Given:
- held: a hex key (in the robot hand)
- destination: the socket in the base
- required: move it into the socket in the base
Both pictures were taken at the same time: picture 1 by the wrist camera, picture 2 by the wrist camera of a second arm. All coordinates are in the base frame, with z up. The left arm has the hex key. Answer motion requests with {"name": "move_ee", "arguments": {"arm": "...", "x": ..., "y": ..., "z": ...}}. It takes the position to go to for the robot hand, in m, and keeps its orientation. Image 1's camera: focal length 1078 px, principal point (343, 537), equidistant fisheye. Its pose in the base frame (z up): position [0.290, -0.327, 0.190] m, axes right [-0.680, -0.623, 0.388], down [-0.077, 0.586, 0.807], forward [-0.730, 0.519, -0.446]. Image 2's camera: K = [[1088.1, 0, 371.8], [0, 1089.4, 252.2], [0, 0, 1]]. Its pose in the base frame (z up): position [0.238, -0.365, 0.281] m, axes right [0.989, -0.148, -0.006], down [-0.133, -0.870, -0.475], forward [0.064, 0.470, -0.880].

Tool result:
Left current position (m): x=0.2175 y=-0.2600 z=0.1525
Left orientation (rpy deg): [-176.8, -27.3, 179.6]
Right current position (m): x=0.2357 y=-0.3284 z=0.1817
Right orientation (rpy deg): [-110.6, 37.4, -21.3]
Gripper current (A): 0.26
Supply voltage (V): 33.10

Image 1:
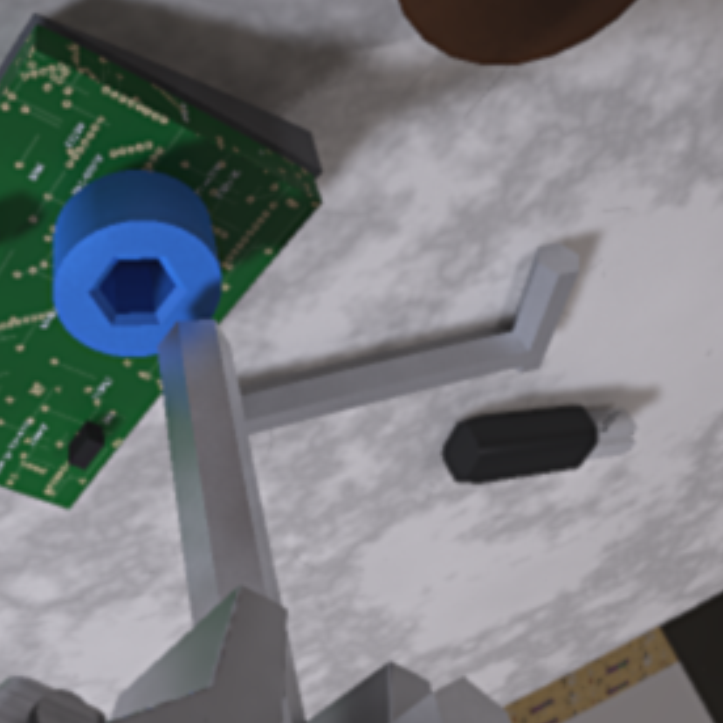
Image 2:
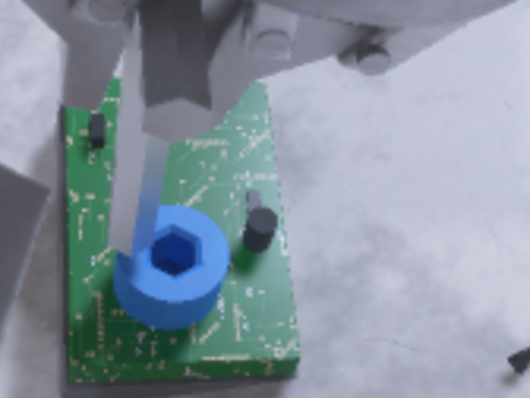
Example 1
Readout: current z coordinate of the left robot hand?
0.1525 m
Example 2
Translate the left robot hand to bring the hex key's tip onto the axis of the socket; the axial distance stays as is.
{"name": "move_ee", "arguments": {"arm": "left", "x": 0.2258, "y": -0.2608, "z": 0.1502}}
